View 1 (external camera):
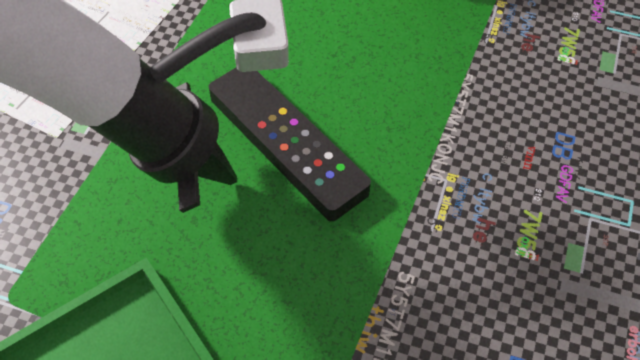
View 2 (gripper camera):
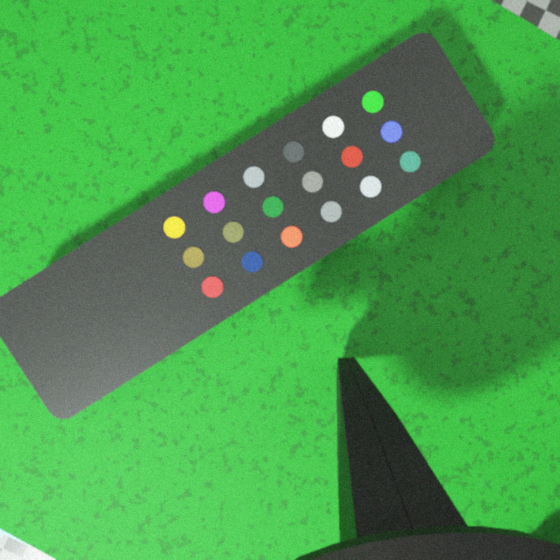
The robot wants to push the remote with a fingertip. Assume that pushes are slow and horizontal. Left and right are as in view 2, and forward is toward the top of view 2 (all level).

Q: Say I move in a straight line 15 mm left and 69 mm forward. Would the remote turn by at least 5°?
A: Yes.

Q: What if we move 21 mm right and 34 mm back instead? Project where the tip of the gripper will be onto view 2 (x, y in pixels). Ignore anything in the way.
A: [400, 451]

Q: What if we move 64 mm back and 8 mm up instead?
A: [348, 546]

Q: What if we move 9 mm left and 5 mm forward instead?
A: [322, 350]
